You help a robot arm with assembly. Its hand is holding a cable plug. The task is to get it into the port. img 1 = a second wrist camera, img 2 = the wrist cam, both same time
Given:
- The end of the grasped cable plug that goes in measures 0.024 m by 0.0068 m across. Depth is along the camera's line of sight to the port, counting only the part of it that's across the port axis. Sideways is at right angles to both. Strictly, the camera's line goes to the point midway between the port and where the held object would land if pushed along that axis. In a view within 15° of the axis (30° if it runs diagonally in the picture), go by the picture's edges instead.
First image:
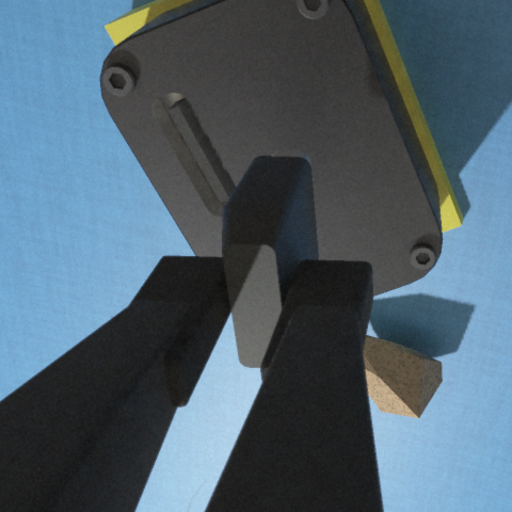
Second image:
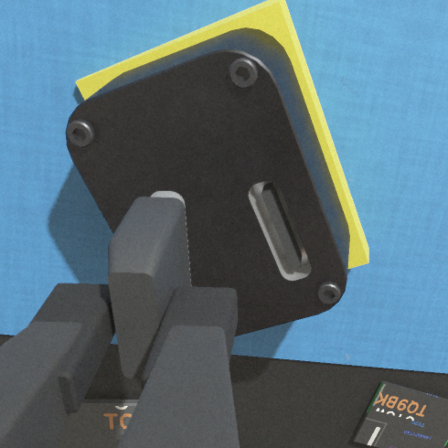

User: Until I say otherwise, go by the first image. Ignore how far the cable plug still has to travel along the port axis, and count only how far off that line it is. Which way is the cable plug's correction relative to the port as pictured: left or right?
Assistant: Left
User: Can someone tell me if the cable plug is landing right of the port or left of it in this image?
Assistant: It's landing right of it.
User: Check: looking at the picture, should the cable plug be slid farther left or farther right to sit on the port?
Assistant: Farther left
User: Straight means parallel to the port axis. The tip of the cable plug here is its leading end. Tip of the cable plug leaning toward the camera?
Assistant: Yes
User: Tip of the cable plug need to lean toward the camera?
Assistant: No
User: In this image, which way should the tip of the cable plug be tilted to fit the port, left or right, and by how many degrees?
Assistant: Left, 3 degrees
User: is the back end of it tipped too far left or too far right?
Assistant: left
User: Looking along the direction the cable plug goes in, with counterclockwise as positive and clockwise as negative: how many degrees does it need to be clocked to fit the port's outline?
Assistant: 21°
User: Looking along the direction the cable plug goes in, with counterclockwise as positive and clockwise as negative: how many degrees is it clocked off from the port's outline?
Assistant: -21°
